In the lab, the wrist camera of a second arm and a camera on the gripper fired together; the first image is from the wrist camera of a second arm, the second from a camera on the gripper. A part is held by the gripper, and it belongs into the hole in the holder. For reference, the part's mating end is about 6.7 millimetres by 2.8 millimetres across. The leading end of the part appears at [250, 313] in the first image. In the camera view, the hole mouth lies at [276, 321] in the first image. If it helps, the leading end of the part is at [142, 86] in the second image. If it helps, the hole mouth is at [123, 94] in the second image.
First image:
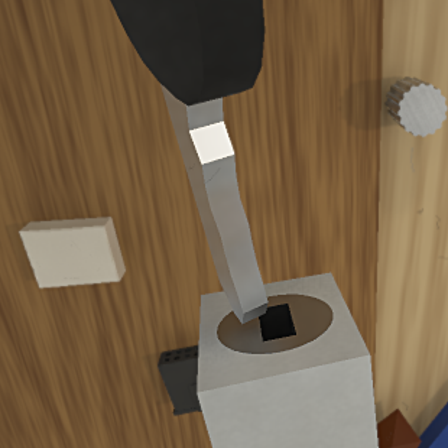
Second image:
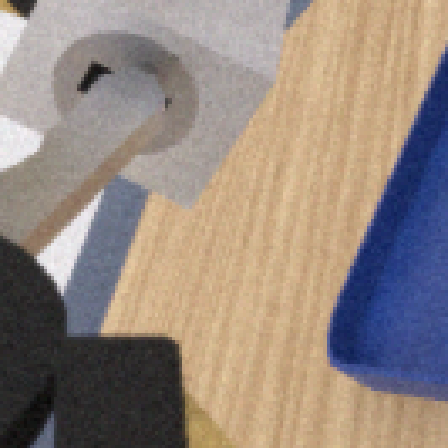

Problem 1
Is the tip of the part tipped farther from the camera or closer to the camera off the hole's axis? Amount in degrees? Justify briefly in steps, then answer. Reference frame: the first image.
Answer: If it were straight, the part would be seen about 62° from end-on
It's seen about 45° from end-on
Its rear end leans 62 - 45 = 17° closer to the camera, so its tip points farther from the camera
So: 17 degrees farther
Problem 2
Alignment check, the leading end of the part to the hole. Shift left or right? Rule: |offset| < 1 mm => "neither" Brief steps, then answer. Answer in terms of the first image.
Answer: Tip at [250, 313], hole at [276, 321]
Gap along the axis ≈ 1.2 mm
Pushed straight in, it lands at [252, 322]
Its miss has a component of 23.9 px left
Scale that way ≈ 9.33 px/mm
Offset = 23.9 / 9.33 = 2.6 mm
So: right
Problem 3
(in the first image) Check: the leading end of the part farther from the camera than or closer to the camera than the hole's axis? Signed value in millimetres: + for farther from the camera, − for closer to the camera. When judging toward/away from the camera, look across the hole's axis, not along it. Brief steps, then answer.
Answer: The first image: tip at [250, 313], hole at [276, 321]
The second image: tip at [142, 86], hole at [123, 94]
Let g be the gap along the axis, d the offset away from the first image's camera, and s the offset to the right in the first image
s ≈ -2.6 mm
In the first image it looks 1.4 mm out along the axis: 0.87 g + 0.49 d + 0.01 s = 1.4
In the second image it looks 1.2 mm across the axis (right is positive): 0.99 d - 0.14 s = 1.2
Solving: g = 1.2 mm, d = 0.8 mm
So: 0.8
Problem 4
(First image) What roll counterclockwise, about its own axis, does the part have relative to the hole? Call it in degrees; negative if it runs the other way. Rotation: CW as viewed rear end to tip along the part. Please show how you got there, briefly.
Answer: Across its tip, its midline runs from [238, 318] to [261, 307]
Matched to the hole, that would run from [237, 315] to [262, 310]
So it's rolled about 19° counterclockwise
So: 19
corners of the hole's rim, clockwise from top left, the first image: [257, 309], [288, 303], [296, 335], [262, 342]
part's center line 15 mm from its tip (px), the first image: [220, 199]
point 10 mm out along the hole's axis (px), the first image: [260, 237]
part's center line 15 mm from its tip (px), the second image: [51, 170]
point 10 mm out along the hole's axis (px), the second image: [97, 170]
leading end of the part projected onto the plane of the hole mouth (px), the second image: [145, 77]
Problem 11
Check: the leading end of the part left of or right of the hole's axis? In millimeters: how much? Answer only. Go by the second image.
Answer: 1.2 mm right
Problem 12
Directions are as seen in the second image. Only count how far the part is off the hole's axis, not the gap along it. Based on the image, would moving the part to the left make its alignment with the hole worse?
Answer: No
